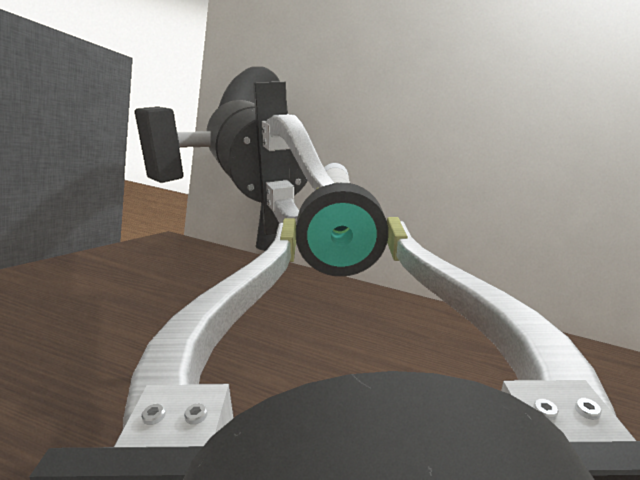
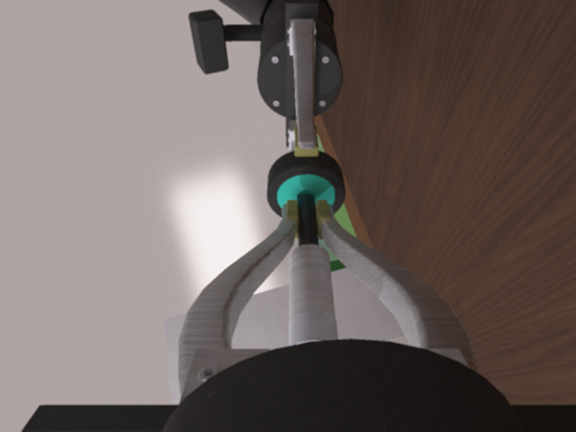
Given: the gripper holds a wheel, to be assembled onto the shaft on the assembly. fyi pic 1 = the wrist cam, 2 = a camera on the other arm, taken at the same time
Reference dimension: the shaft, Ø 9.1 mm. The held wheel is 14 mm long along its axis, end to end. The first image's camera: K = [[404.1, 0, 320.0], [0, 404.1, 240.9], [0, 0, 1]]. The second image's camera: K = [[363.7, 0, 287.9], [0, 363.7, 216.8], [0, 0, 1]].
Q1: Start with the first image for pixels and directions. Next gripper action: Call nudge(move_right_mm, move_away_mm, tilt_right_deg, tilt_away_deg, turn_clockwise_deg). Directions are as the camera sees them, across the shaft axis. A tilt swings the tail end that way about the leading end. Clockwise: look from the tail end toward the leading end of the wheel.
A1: nudge(0.0, 0.0, 0, 0, 0)

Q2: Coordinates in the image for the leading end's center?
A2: x=340, y=223

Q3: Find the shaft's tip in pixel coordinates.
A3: x=340, y=222

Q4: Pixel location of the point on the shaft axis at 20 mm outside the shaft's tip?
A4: x=342, y=240

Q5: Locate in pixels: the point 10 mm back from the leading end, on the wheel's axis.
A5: x=341, y=232

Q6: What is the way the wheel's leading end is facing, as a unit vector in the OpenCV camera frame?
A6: [0.00, -0.42, 0.91]

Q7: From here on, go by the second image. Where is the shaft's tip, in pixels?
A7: x=306, y=200

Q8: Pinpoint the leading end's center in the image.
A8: x=306, y=197

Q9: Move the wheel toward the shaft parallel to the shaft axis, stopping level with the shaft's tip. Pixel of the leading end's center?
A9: x=306, y=200

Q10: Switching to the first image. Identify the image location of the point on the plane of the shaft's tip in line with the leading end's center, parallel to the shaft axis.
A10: x=340, y=222
